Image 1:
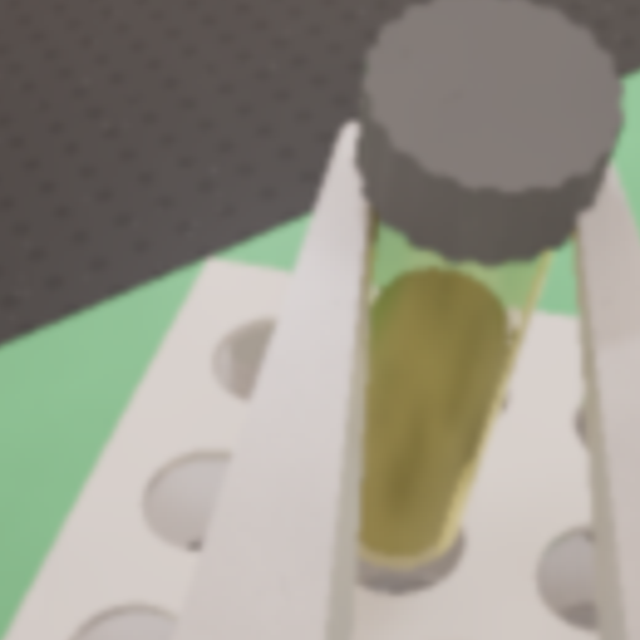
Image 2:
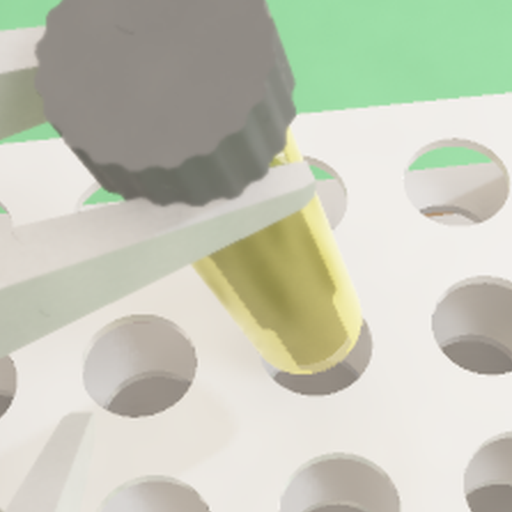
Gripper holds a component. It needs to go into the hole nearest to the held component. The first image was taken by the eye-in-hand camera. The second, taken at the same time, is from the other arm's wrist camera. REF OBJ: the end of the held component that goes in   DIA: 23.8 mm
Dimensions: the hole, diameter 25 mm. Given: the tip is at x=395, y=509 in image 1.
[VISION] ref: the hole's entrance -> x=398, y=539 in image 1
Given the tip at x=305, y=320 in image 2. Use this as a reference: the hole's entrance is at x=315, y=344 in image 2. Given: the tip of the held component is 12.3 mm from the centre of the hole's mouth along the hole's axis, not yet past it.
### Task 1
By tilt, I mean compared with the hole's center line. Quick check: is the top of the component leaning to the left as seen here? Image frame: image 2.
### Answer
Yes.
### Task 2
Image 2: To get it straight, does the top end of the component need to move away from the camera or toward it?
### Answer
Away
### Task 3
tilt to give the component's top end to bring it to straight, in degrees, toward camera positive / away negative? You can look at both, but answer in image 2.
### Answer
-13°
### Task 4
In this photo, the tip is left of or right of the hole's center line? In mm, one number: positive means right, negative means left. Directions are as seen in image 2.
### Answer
-2
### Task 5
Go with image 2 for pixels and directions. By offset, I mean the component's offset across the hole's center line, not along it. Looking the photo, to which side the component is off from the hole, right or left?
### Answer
Left
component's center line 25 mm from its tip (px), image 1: x=410, y=446
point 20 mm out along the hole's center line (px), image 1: x=393, y=472
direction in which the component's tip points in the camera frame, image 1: [-0.13, 0.65, 0.75]
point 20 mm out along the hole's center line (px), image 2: x=315, y=298
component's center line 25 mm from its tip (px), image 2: x=284, y=283
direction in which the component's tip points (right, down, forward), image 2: [0.13, 0.22, 0.97]
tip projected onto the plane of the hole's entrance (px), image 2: x=306, y=347
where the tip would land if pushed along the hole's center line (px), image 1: x=398, y=548
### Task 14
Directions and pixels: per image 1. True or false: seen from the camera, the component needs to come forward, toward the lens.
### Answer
False
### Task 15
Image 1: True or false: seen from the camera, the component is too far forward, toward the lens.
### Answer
True
